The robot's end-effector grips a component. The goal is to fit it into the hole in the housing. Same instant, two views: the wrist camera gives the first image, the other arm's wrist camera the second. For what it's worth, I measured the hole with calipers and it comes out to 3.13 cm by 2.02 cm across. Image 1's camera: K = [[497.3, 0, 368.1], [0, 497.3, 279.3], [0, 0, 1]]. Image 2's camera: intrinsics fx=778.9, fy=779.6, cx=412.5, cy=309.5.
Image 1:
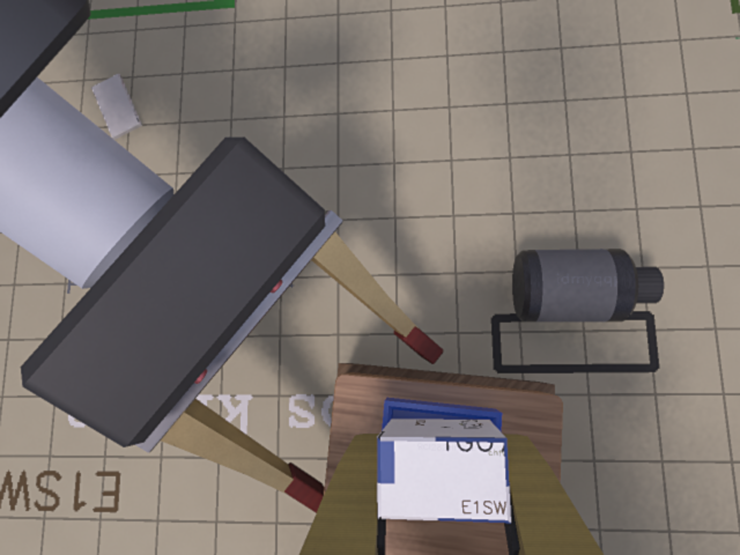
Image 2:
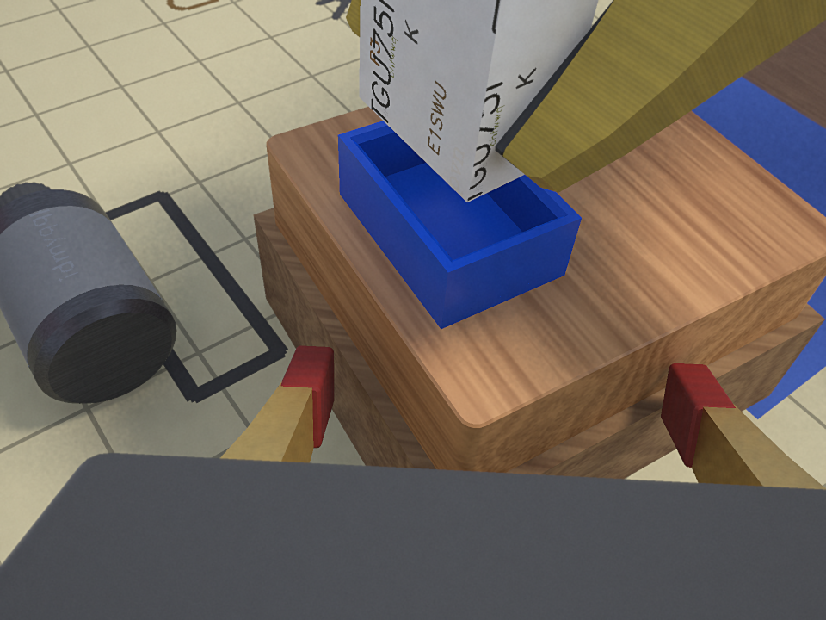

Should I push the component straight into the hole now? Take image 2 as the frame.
No. Twist the component 6° clockwise, as seen from its tail end. Then push it straight in.
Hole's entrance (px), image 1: (439, 448)
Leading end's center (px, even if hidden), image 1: (440, 449)
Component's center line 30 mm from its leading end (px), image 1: (441, 471)
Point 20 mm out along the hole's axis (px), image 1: (442, 461)
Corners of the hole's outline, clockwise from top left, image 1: (391, 409), (493, 420), (489, 489), (386, 476)
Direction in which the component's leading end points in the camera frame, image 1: [0.13, 0.17, 0.98]
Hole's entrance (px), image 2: (455, 174)
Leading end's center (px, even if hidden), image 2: (453, 131)
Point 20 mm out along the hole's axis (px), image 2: (467, 70)
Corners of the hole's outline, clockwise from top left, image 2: (358, 139), (456, 107), (559, 213), (453, 255)
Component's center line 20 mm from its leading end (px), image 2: (469, 16)
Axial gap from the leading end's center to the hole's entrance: 9.5 mm
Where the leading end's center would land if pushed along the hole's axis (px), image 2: (448, 177)
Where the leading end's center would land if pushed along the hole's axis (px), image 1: (439, 444)
